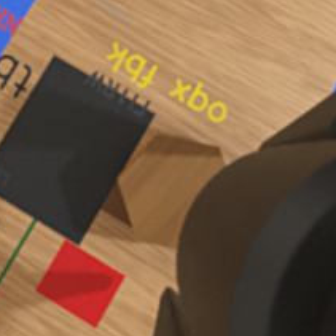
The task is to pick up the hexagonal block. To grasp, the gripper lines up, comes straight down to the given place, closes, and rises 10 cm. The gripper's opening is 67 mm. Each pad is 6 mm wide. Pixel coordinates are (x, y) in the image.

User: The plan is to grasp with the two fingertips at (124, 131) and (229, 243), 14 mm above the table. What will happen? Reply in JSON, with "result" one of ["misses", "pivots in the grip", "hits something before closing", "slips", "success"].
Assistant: {"result": "success"}
